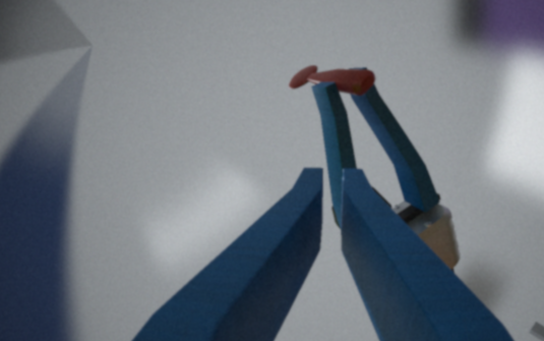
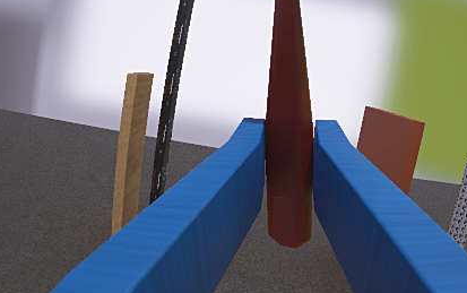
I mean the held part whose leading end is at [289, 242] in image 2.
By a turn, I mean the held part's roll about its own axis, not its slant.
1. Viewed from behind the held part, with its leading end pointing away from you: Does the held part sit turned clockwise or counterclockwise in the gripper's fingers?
Clockwise
